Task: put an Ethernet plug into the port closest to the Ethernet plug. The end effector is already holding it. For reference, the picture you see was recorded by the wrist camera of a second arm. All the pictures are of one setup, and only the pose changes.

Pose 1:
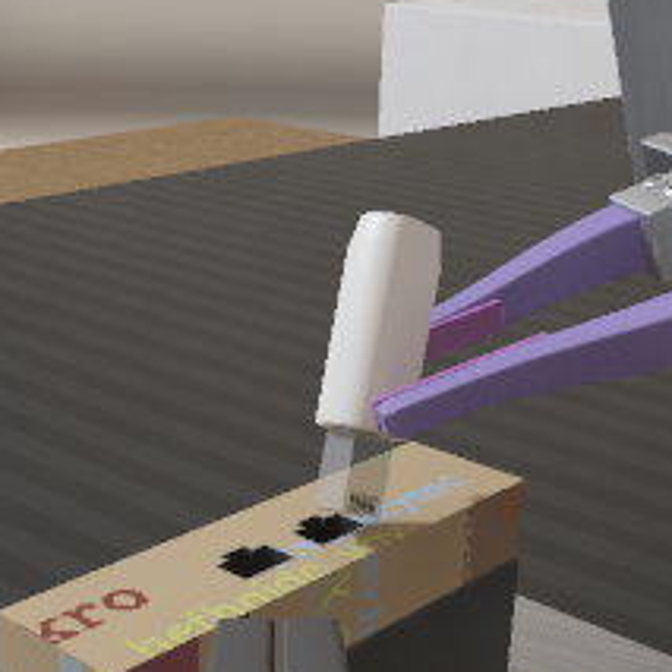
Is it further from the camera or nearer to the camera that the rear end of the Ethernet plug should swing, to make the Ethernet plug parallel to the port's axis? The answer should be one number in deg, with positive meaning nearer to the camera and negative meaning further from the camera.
+26

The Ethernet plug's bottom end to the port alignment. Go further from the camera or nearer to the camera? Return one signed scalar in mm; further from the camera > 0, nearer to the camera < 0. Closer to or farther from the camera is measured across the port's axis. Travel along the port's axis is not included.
+2.1

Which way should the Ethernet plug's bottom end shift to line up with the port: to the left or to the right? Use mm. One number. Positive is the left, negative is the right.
+3.2

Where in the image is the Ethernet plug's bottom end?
(346, 513)

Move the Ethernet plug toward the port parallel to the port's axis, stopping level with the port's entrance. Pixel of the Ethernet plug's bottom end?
(345, 534)

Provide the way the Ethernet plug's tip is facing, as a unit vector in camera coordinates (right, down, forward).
[-0.18, 0.98, -0.02]

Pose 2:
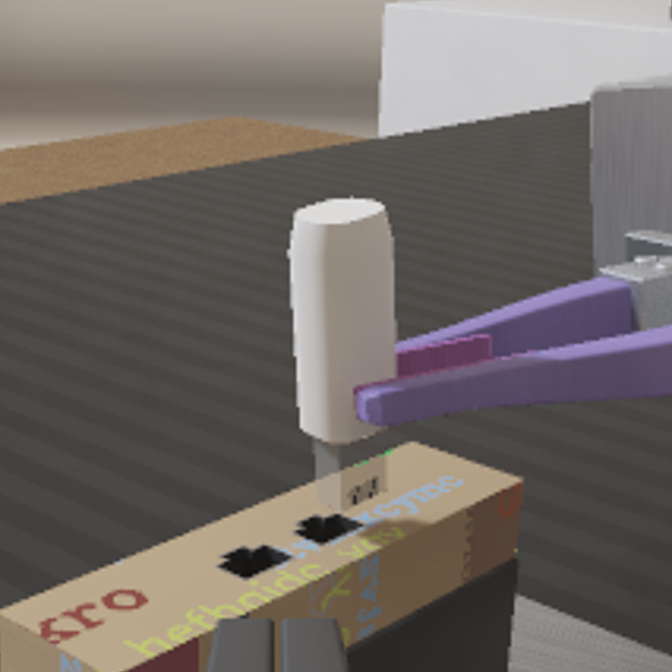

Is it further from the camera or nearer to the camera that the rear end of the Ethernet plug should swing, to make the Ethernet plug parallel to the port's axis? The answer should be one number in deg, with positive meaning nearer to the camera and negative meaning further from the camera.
-4

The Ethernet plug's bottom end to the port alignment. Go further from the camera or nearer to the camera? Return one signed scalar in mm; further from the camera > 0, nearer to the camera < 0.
-1.9

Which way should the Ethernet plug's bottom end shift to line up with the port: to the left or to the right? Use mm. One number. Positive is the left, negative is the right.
+4.1

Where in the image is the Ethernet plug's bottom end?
(352, 496)

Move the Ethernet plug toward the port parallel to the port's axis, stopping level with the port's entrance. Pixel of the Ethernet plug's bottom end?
(351, 525)

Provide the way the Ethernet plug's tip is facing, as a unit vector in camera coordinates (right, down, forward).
[0.06, 0.88, 0.47]
